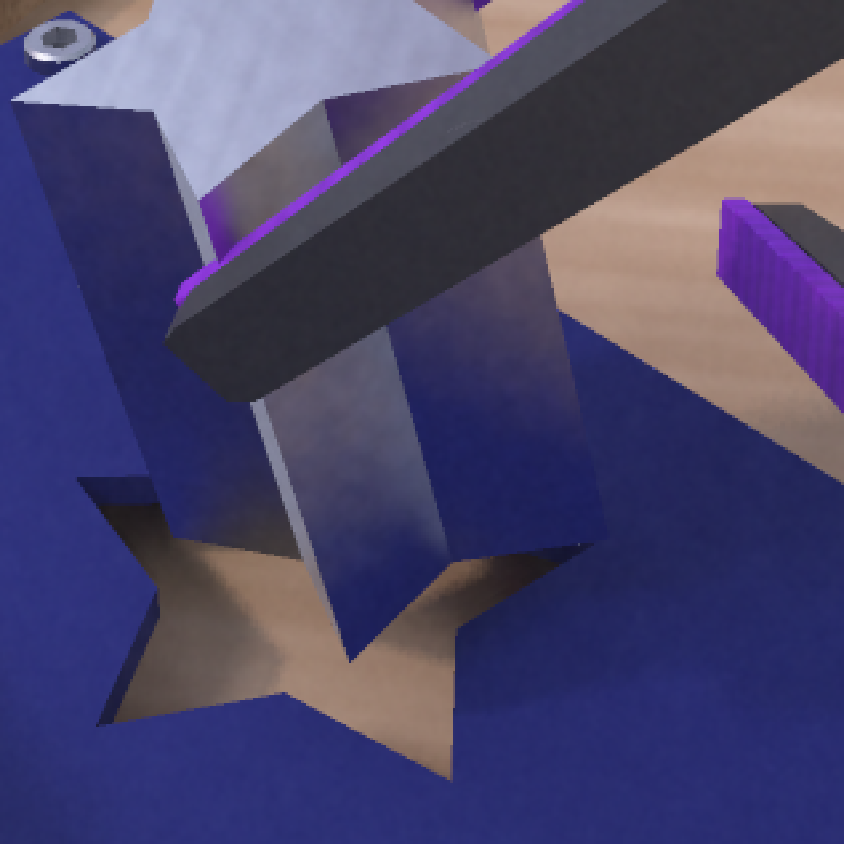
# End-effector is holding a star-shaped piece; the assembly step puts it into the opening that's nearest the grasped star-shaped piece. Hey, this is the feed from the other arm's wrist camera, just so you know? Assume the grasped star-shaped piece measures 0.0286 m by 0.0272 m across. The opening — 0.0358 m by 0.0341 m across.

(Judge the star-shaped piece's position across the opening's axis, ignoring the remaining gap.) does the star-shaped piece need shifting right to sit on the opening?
no
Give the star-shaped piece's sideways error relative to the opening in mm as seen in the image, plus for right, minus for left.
+5.4 mm
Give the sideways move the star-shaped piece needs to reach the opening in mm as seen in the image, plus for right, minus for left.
-5.4 mm
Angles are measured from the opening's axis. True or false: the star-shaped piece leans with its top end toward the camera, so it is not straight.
False
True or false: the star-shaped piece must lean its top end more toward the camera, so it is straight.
True
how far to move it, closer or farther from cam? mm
closer, 1.5 mm
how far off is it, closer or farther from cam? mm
farther, 1.5 mm
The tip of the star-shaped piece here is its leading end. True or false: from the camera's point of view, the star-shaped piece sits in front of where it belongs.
False
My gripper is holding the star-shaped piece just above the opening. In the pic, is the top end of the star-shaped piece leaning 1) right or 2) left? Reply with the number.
2
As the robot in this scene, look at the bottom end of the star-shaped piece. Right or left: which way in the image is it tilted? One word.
right
